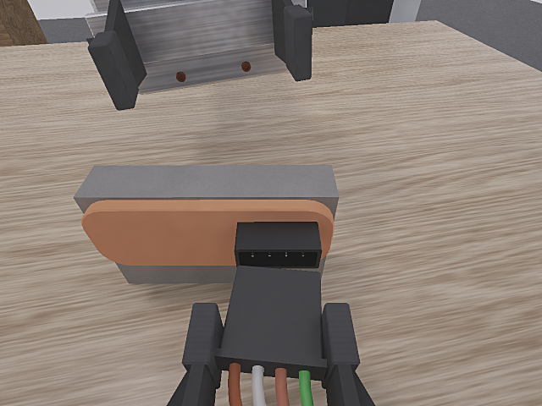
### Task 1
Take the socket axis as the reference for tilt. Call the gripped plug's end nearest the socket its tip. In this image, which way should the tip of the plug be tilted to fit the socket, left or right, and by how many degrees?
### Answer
Left, 5 degrees
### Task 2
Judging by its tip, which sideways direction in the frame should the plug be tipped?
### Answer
Left
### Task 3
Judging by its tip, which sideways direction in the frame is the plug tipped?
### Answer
Right
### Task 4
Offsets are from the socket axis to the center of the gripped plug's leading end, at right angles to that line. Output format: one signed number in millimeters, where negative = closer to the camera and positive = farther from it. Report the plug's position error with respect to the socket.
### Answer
-1.7
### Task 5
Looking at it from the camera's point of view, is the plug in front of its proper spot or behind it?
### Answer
front
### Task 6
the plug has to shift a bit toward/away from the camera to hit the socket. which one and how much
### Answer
away, 1.7 mm
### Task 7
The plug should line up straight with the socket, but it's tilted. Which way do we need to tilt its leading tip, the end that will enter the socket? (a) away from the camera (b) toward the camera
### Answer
b
